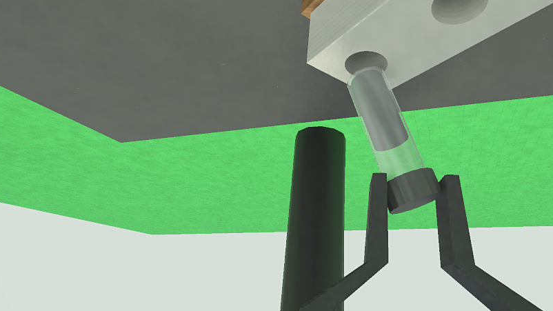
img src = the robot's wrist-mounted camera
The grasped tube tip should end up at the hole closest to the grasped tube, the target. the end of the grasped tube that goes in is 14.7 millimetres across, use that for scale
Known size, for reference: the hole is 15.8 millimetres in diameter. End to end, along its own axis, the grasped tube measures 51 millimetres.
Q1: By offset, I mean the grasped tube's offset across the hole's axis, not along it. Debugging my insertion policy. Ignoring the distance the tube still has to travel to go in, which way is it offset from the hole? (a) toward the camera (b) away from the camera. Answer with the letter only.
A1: b

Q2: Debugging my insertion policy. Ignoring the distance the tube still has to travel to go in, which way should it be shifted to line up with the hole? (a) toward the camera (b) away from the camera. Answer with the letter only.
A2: a

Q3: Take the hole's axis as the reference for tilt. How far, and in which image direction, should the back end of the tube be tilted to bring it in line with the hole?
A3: 19.4° to the left

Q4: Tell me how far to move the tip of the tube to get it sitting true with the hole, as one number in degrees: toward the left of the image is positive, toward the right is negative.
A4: -19.4°

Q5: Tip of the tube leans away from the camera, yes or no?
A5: No

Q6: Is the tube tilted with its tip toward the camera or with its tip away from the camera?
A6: It's tilted 1.9° with its tip toward the camera.

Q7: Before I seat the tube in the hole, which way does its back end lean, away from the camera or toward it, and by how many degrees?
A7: Away from the camera, by 1.9 degrees.
